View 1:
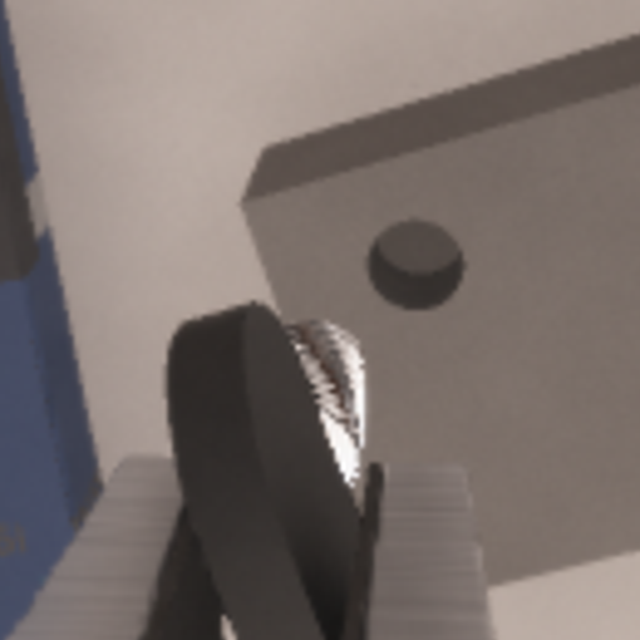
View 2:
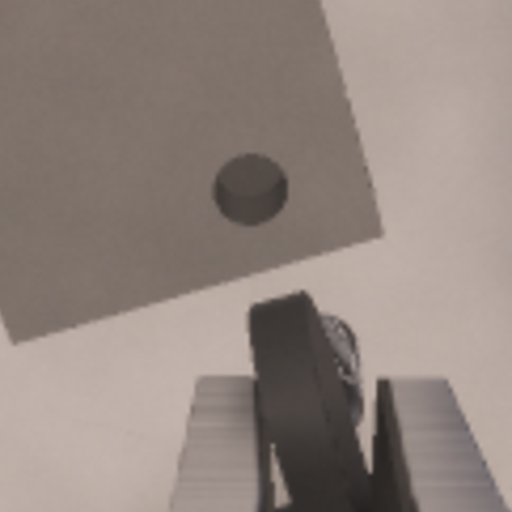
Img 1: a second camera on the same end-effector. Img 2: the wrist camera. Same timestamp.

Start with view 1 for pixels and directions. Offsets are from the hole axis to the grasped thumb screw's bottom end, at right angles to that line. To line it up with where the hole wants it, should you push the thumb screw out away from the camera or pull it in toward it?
Push out

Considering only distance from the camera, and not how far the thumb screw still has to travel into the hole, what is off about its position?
It is too close to the camera

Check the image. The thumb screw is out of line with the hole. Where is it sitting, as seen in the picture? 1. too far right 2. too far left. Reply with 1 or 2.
2

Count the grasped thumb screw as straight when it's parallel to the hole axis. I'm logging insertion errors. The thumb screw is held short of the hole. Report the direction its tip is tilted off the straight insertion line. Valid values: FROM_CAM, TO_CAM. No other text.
TO_CAM

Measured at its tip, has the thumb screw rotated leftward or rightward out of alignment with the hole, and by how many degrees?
Leftward, 2°

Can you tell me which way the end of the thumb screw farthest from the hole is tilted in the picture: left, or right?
Right
